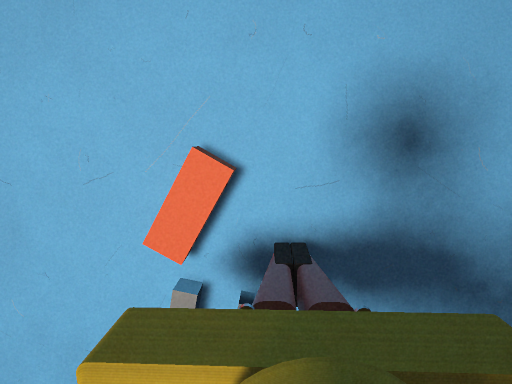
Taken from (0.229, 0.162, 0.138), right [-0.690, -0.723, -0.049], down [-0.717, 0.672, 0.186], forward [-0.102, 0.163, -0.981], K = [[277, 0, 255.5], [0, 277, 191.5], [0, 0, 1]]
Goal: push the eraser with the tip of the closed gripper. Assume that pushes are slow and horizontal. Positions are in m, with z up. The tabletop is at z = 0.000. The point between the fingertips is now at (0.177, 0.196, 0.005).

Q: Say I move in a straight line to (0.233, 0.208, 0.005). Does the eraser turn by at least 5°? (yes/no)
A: yes

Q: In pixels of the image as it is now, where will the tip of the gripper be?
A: (195, 198)
